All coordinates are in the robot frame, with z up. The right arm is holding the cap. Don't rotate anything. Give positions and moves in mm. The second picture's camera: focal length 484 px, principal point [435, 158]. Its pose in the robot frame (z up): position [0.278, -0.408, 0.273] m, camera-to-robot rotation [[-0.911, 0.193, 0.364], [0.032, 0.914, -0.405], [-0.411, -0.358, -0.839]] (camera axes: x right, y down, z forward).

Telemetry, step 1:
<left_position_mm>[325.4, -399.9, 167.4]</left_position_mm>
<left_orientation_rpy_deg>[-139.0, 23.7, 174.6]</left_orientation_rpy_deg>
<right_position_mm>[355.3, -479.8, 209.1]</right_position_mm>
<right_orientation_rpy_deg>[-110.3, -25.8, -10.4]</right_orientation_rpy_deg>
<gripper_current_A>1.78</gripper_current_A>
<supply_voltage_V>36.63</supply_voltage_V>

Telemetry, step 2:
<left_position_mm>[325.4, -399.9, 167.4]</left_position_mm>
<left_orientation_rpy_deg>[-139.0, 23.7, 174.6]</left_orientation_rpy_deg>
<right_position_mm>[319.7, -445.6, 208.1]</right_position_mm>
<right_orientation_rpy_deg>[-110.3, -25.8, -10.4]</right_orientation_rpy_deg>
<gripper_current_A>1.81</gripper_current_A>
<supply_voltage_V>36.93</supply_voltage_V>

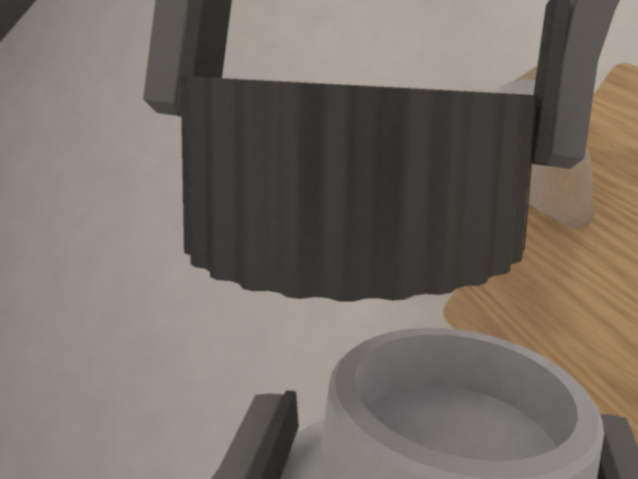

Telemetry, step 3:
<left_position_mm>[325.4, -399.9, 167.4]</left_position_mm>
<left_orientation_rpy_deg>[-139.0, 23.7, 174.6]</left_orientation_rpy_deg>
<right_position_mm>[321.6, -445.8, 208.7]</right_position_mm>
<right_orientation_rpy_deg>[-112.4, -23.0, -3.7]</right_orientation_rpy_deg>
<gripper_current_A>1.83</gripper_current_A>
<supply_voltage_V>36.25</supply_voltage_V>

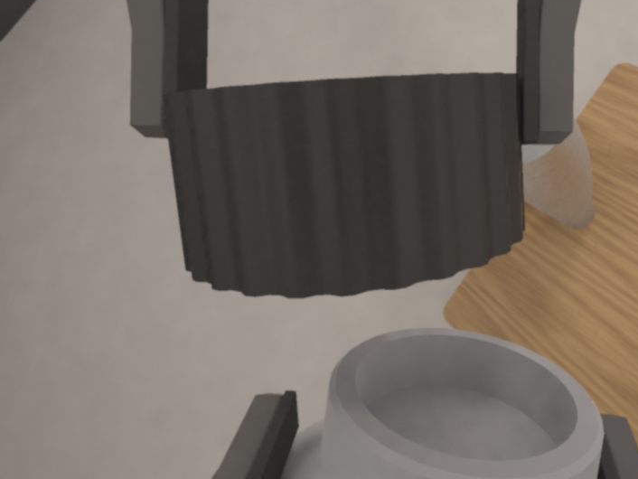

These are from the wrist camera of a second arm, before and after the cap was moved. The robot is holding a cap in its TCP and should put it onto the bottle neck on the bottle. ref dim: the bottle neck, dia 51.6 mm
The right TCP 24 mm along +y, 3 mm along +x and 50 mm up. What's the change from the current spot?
[3.0, 24.0, 50.0]
